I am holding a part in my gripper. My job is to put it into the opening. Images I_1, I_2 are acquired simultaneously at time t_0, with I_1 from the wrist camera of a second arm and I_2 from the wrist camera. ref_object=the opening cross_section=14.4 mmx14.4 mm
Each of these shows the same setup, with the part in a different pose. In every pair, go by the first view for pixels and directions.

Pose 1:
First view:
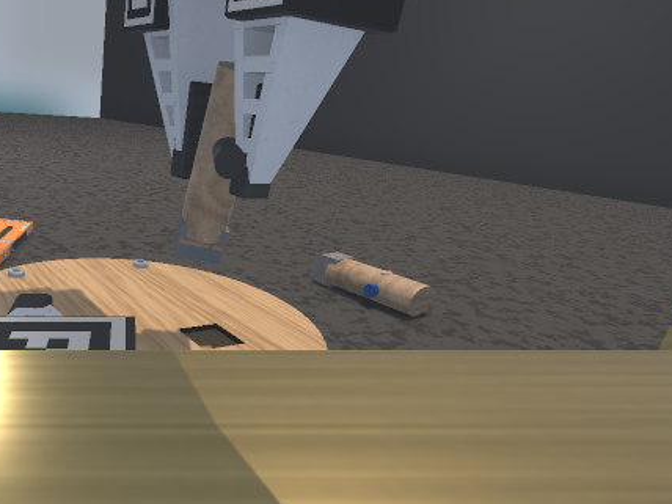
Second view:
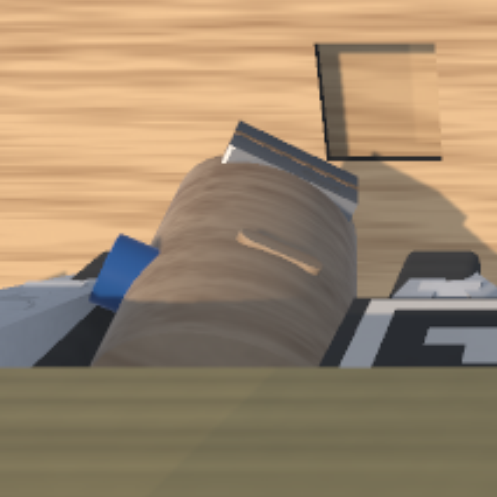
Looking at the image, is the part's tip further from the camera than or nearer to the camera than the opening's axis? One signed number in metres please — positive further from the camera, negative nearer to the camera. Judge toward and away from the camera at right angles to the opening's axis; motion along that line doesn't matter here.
0.0026
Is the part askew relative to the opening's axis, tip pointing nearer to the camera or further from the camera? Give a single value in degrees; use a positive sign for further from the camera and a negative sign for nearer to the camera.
9
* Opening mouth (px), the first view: x=210, y=335

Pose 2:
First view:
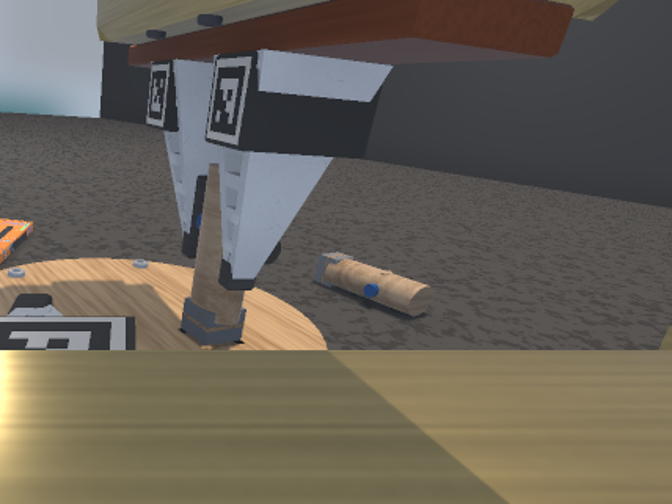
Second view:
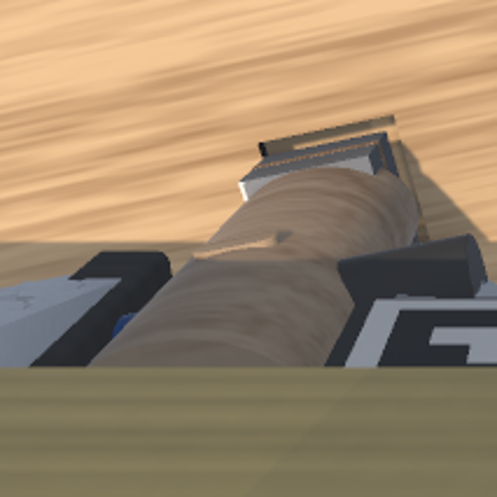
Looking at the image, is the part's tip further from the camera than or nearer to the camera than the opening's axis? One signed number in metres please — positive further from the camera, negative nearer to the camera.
-0.0002
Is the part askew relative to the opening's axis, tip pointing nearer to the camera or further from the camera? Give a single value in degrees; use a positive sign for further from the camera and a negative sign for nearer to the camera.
0
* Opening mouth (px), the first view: x=210, y=335

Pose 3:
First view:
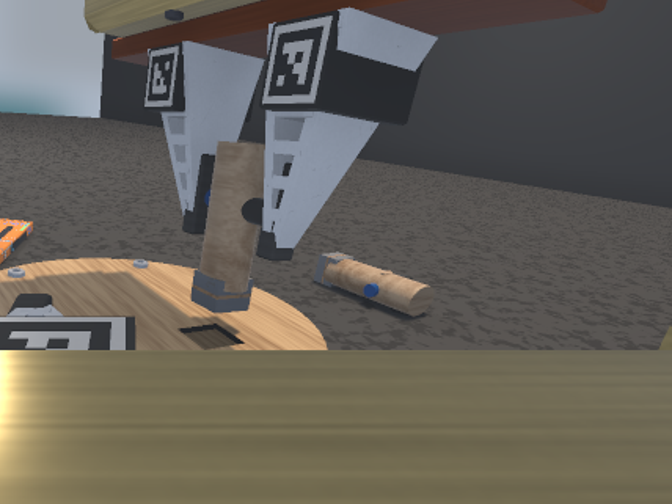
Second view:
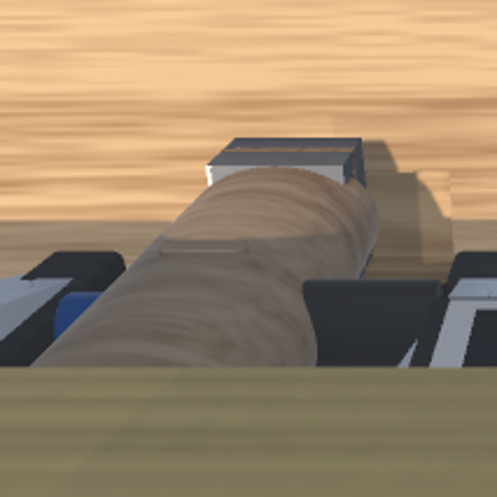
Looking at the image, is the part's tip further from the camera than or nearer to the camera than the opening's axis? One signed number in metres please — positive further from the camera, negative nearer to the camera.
0.0098
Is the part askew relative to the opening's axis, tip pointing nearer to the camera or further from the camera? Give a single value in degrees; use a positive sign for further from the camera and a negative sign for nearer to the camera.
-4
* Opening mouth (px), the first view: x=210, y=335

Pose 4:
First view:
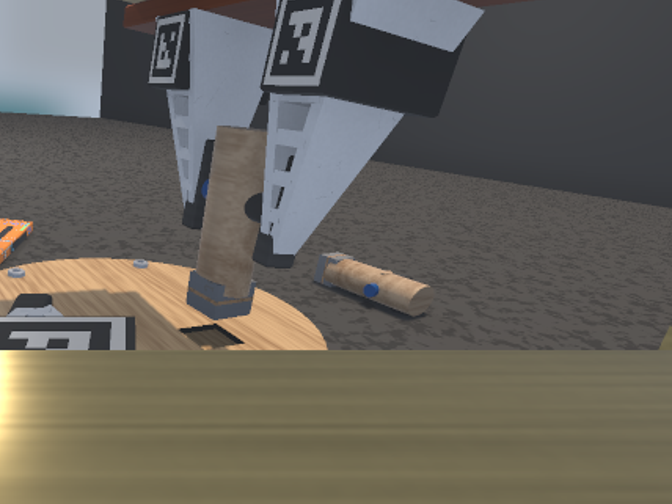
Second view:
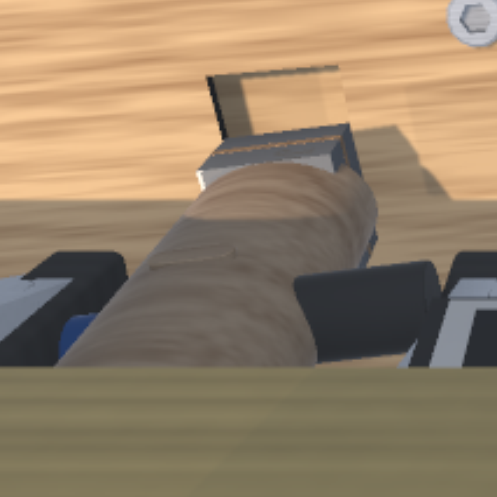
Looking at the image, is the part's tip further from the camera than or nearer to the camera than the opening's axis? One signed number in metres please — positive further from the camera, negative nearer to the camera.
-0.0046
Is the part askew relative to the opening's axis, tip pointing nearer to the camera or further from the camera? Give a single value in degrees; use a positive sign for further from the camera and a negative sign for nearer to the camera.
0
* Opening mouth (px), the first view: x=210, y=335

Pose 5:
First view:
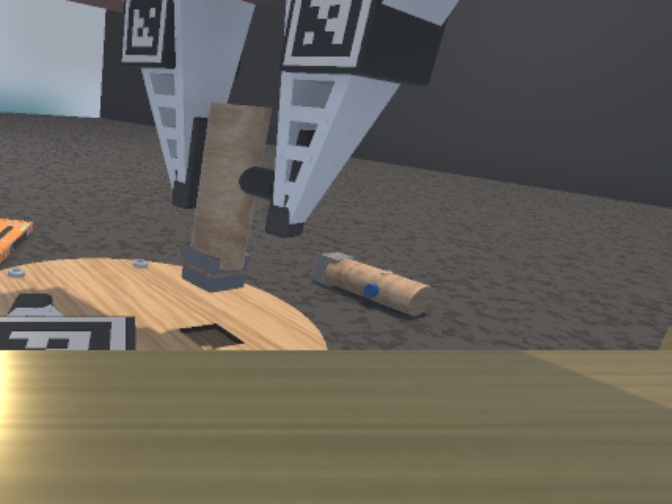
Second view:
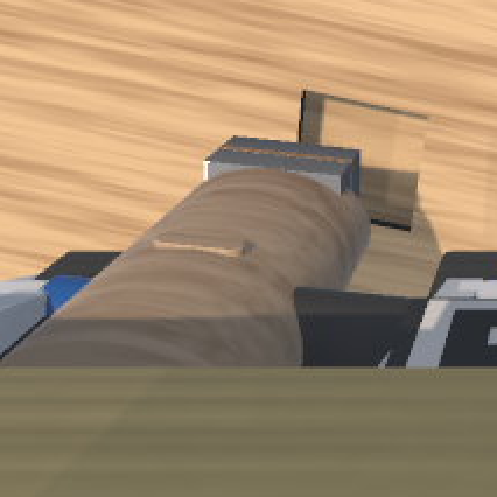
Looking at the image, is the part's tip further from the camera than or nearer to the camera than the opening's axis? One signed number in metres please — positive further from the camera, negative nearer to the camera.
0.0022
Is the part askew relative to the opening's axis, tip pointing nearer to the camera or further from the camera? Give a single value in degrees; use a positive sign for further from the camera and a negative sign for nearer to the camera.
0
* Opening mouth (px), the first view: x=210, y=335

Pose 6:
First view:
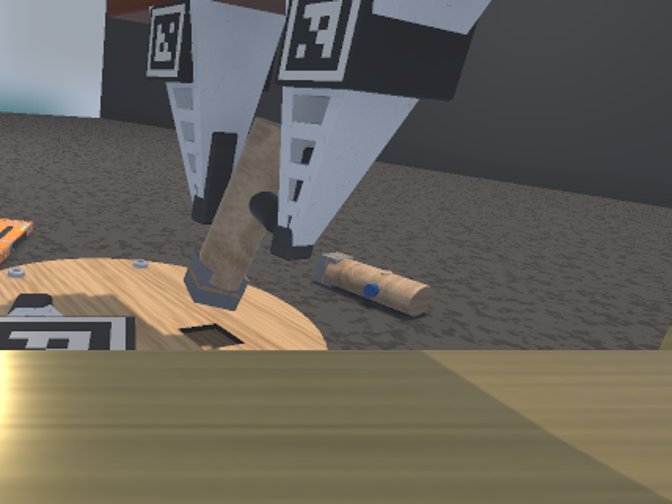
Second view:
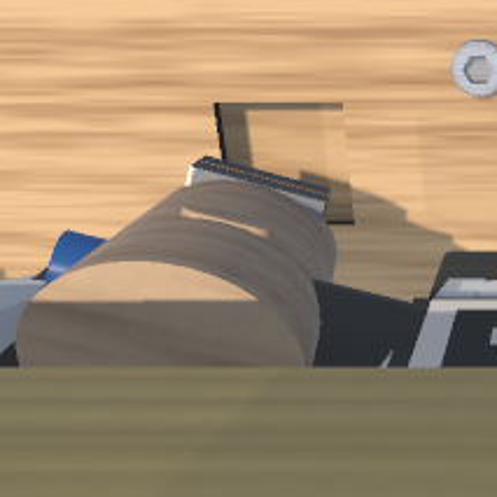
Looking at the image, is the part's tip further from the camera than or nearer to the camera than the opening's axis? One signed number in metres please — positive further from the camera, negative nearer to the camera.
-0.0019
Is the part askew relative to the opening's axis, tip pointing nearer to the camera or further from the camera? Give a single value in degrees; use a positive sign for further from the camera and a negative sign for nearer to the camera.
3
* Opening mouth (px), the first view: x=210, y=335
